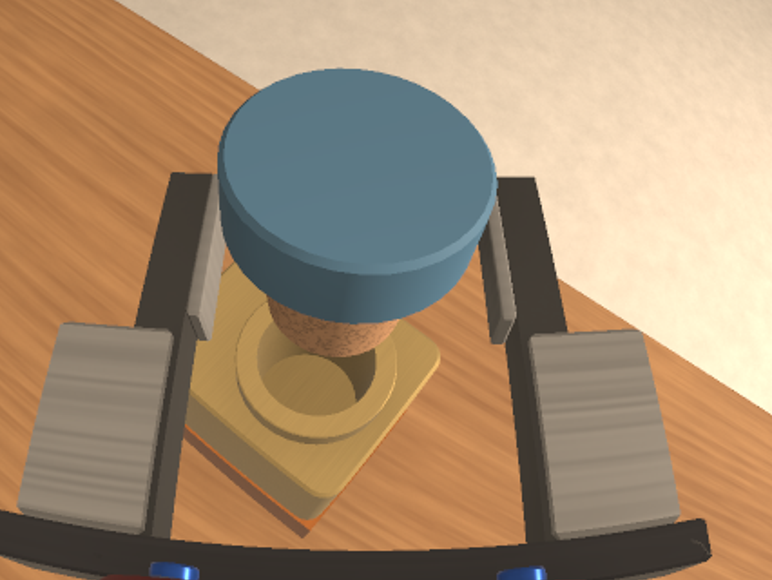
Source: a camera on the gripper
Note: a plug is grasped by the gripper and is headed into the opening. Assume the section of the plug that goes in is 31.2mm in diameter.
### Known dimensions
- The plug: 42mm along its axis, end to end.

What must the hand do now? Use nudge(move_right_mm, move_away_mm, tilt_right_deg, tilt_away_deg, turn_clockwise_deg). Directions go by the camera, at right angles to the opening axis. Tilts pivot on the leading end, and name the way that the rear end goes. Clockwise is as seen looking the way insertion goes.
nudge(-0.5, 2.3, 2, -6, 0)
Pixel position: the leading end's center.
(334, 297)
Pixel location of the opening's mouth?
(316, 358)
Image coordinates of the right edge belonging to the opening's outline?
(375, 372)
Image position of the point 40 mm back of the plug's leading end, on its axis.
(359, 159)
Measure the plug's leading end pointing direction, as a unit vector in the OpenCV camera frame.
[-0.12, 0.69, 0.71]
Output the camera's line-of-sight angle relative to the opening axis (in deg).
20°
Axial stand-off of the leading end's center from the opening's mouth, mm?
43.9 mm
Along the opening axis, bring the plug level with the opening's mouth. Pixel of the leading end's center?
(316, 367)
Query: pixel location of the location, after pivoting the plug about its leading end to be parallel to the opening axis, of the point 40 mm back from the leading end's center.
(363, 183)
